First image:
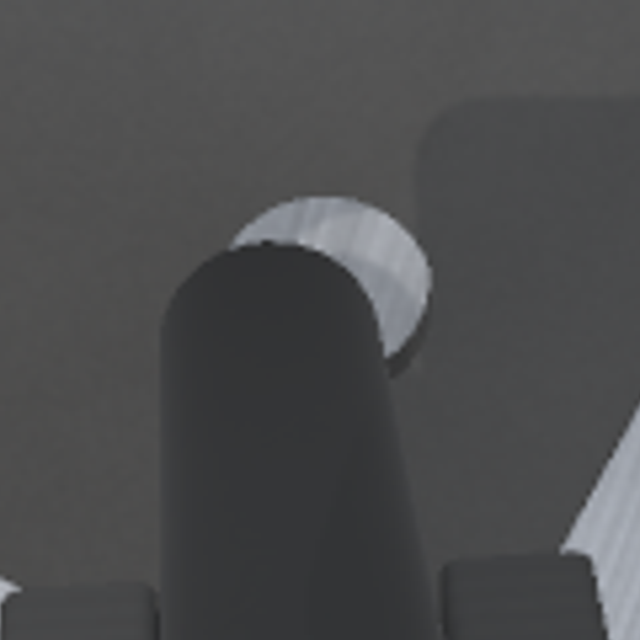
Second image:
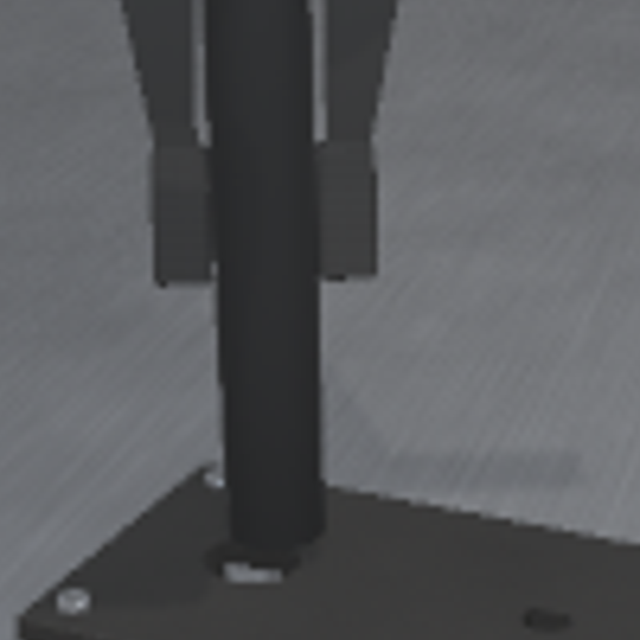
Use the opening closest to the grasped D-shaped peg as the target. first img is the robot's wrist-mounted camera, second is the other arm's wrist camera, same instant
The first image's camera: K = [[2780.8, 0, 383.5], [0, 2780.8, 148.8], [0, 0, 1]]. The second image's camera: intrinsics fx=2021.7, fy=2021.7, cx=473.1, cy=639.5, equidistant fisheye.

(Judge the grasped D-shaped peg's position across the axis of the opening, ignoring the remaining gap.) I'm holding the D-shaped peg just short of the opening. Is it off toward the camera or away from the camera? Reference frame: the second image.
It's off away from the camera.
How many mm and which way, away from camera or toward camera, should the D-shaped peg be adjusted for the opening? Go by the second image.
1 mm toward the camera.
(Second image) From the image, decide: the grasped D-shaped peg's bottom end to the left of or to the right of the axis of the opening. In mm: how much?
right, 3 mm
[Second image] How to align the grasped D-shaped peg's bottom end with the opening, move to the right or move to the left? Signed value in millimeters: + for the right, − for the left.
-3
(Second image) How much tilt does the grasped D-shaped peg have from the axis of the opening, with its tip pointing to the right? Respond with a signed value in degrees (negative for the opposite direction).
+1
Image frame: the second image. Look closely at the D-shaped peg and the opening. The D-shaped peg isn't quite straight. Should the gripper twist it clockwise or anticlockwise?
clockwise
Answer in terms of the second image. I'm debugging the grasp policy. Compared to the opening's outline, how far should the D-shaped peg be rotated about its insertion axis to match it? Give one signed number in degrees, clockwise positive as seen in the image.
29°
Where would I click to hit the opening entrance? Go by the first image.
(323, 301)
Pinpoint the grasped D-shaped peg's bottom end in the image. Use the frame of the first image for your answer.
(270, 345)
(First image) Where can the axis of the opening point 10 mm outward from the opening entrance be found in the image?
(330, 365)
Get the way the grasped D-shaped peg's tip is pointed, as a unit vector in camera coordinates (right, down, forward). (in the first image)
[-0.08, -0.30, 0.95]
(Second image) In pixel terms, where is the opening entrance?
(252, 558)
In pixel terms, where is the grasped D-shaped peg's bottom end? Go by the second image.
(276, 528)
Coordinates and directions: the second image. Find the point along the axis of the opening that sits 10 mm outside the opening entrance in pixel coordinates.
(250, 489)
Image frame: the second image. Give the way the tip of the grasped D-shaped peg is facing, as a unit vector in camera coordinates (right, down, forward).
[0.00, 0.87, 0.49]
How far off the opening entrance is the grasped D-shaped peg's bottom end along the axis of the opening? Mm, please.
4 mm
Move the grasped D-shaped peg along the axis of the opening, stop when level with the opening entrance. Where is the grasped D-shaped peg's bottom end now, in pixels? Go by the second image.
(277, 553)
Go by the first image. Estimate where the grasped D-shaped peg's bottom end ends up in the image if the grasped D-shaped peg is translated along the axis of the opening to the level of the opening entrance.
(269, 322)
